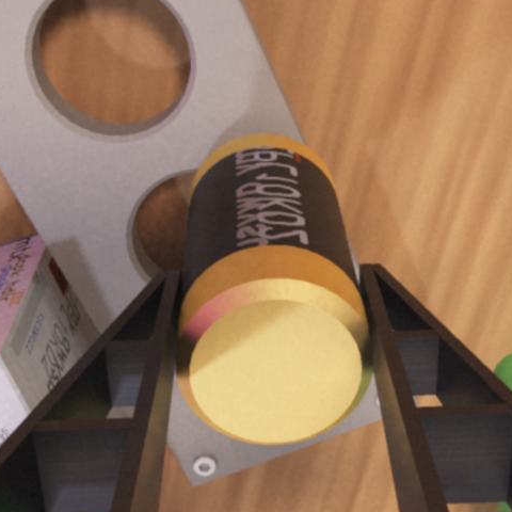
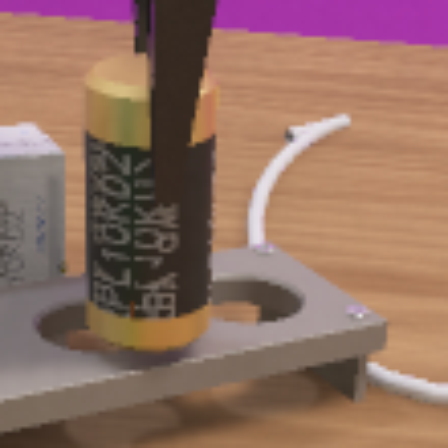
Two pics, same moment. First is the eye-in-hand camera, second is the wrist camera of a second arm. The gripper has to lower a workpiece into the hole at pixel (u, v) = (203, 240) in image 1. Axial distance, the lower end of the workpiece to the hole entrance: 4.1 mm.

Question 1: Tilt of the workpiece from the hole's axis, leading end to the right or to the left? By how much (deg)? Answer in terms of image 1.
left, 1°
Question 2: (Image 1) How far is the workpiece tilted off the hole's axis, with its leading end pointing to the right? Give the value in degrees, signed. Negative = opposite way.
-1
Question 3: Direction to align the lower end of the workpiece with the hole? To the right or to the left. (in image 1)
left
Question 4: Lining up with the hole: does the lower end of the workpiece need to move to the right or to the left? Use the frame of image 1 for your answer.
left
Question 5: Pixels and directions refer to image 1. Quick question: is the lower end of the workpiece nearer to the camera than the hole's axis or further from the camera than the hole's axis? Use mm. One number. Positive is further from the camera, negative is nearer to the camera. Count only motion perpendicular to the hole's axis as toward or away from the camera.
-11.4
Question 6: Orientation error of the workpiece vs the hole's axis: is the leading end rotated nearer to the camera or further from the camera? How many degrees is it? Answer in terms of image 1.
nearer, 1°
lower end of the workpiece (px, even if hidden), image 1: x=263, y=198
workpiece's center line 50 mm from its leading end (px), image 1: x=273, y=342
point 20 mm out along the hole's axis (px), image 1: x=198, y=289
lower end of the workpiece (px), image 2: x=148, y=328
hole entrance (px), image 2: x=99, y=323
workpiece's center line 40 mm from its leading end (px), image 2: x=150, y=155
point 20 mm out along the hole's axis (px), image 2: x=99, y=242
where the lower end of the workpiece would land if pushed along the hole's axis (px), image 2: x=148, y=345
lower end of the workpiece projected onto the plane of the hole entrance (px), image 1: x=262, y=189
